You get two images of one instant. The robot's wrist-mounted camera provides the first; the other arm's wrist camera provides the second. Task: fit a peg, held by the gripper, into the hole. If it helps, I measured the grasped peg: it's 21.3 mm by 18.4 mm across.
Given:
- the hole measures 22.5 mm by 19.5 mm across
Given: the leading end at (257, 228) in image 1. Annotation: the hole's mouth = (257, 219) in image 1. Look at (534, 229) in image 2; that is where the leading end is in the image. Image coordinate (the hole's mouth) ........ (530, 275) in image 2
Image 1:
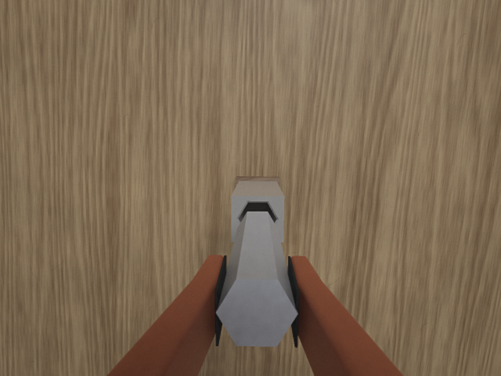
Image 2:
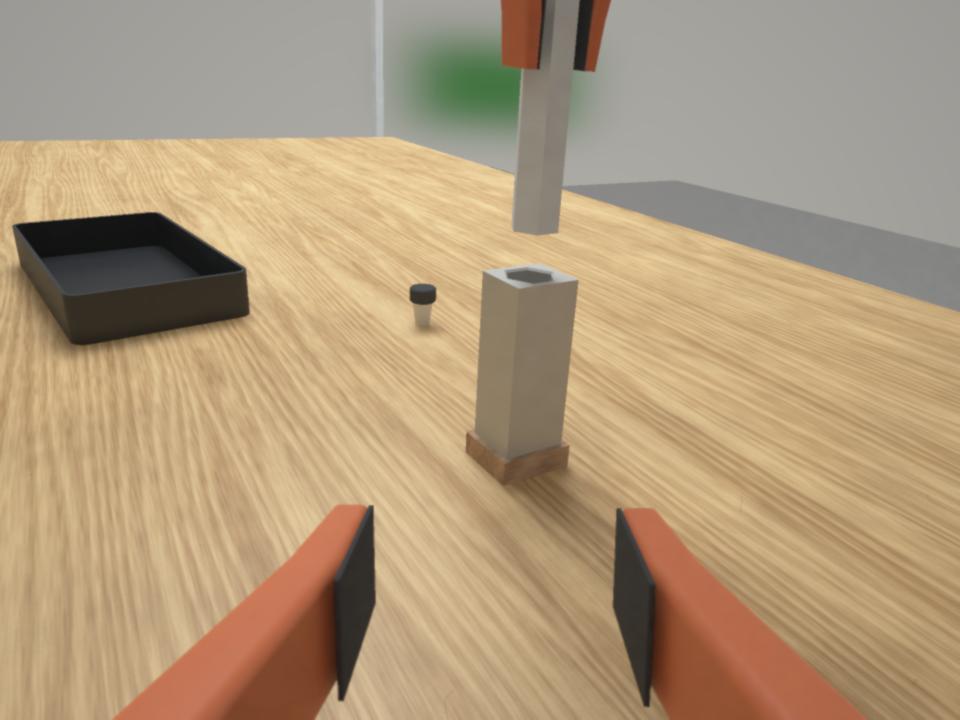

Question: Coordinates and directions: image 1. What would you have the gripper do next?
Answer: It's lined up and straight, so slide it straight in.
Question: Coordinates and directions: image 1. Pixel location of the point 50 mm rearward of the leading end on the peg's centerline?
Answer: (257, 262)
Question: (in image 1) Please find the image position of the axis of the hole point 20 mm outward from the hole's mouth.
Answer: (257, 227)
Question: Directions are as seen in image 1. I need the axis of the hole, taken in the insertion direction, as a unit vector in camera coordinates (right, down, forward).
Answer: [0.02, -0.13, 0.99]
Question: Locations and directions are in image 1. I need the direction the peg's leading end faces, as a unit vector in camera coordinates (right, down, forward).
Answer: [0.02, -0.13, 0.99]
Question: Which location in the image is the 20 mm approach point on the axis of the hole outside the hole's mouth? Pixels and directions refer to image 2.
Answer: (533, 228)
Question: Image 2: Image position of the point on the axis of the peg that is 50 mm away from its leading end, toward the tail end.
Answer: (544, 101)
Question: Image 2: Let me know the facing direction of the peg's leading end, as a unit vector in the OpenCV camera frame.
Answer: [-0.05, 0.92, 0.39]
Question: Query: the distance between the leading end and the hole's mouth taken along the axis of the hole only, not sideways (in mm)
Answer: 20 mm
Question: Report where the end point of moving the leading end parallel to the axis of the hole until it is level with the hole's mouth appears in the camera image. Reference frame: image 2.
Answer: (530, 275)
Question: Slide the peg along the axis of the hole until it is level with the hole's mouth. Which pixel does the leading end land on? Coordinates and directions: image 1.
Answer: (257, 220)
